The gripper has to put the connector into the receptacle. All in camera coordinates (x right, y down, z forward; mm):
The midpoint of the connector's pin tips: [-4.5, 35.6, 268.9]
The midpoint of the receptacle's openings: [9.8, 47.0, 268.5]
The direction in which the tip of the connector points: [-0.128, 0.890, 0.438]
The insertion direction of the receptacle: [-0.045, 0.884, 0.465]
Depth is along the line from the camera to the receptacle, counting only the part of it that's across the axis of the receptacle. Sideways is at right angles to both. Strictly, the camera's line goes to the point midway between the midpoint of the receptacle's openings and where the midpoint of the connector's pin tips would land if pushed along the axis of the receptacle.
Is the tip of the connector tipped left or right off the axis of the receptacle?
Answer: left

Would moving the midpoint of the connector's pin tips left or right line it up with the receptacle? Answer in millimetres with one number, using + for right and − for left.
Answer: 14.9

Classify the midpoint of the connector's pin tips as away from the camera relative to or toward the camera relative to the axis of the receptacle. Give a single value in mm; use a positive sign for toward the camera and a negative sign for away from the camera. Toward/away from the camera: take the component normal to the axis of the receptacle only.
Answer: -5.0

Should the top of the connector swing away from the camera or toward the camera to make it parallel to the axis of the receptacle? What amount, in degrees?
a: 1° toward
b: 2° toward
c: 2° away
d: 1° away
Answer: b
